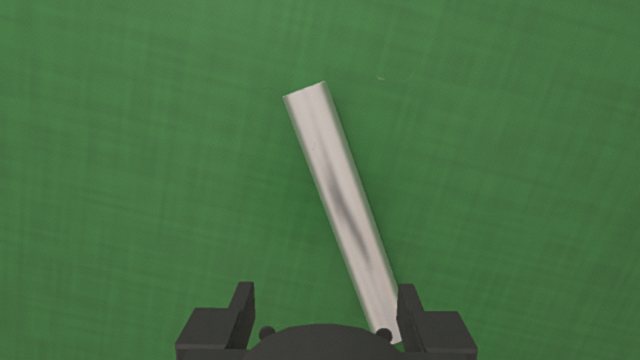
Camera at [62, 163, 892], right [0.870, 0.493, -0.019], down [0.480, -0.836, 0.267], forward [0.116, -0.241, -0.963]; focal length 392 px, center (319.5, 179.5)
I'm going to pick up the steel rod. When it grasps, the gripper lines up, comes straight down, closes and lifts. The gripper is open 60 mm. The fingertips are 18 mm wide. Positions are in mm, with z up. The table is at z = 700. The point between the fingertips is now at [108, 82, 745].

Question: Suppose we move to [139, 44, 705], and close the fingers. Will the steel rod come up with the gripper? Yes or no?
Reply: No
